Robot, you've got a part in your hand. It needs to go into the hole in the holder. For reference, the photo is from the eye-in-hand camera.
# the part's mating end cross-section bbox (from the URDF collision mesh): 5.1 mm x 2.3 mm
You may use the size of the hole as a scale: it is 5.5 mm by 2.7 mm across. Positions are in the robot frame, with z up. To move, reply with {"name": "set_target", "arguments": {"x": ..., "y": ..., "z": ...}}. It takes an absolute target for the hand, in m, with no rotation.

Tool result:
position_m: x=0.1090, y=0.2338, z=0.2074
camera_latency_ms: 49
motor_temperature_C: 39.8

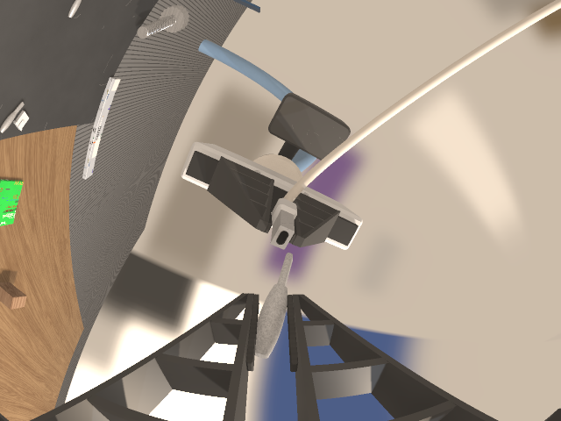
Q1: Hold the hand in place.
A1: {"name": "set_target", "arguments": {"x": 0.1090, "y": 0.2338, "z": 0.2074}}
